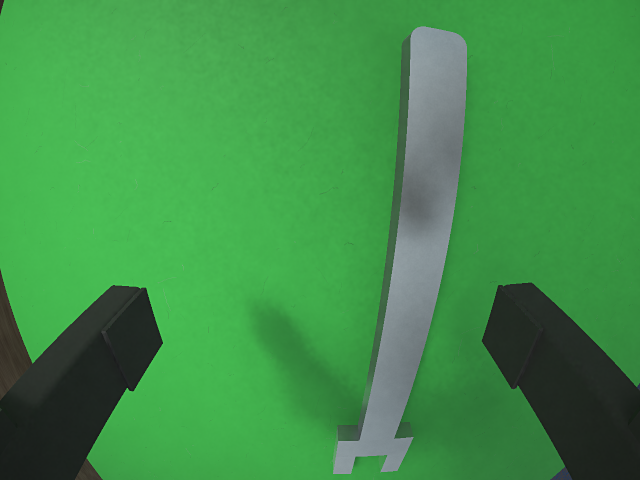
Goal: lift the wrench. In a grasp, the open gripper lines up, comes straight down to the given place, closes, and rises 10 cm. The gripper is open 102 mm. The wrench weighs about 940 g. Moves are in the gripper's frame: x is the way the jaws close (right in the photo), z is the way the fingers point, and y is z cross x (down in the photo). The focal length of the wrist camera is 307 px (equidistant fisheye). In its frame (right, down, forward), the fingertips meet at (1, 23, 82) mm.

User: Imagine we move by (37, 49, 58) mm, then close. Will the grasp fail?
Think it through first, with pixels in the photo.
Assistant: Open fingertips: (296, 333) and (478, 324)
Their height above the table: 7 mm
Way in: clear.
The fingers overlap it by 7 mm from their tips.
Width at the pads: 24 mm
Once gripped, the pads press on it head-on.
Weight: about 940 g
Center of mass: (395, 355), 17 mm horizontally from the middle of where it's gripped
The pads can hold that.
Answer: No.

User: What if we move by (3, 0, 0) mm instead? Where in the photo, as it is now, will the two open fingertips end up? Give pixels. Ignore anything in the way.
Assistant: (163, 317) and (496, 313)

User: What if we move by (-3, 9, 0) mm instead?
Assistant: (154, 338) and (473, 338)

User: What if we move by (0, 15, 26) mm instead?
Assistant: (192, 310) and (450, 309)

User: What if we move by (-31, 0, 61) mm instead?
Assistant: (159, 243) and (365, 242)
